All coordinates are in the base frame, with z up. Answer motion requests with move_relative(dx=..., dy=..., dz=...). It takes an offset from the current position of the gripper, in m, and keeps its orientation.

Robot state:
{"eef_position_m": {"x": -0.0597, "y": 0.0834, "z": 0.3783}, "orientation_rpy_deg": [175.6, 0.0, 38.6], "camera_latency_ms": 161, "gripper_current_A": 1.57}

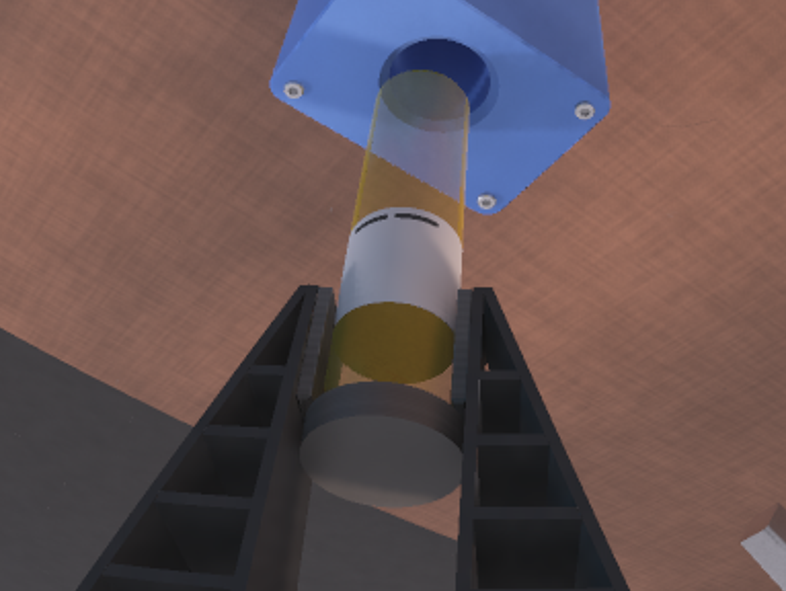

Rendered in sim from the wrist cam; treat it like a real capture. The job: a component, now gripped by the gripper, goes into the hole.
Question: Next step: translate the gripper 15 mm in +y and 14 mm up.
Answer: move_relative(dx=0.0000, dy=0.0150, dz=0.0140)
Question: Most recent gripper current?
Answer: 1.57 A
